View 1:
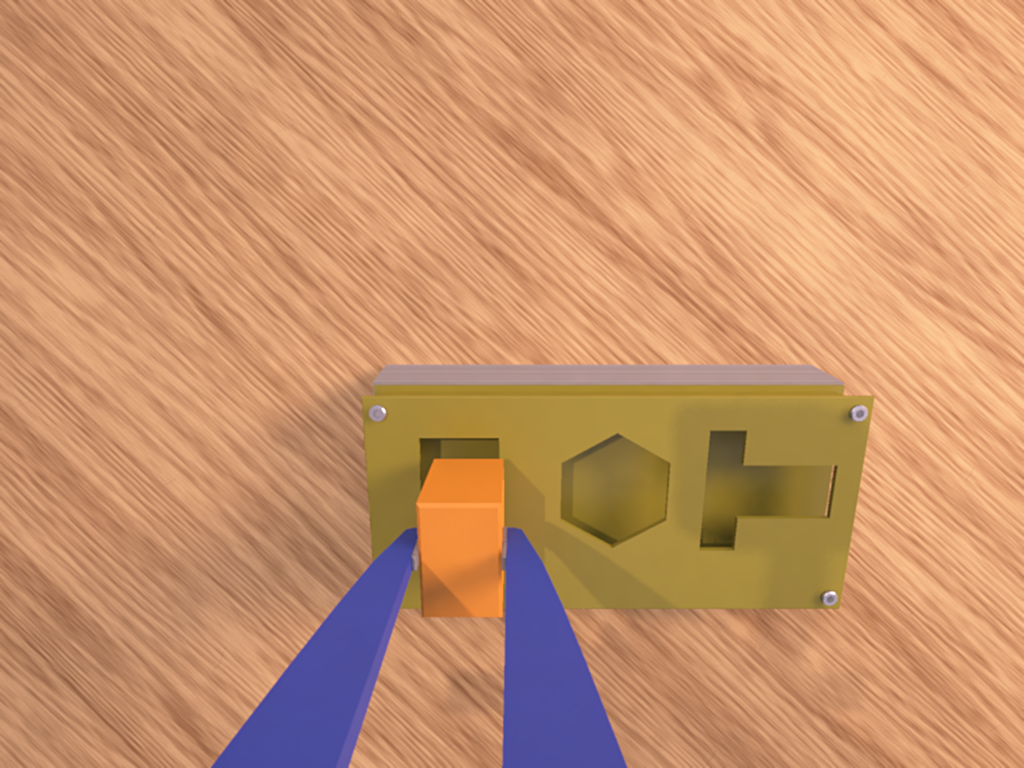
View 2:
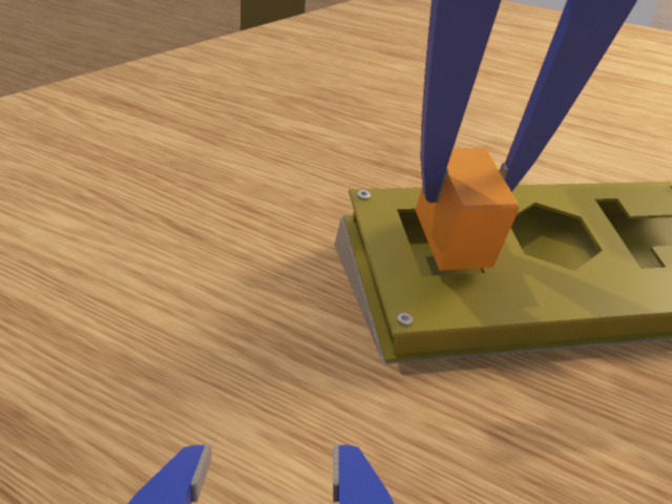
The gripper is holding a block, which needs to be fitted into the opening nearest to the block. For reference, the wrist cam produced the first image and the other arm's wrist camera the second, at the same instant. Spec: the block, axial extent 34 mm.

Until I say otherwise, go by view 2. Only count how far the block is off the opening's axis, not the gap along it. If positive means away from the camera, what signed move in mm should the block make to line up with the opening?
+1 mm
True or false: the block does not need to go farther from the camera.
False
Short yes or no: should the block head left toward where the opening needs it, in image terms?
Yes
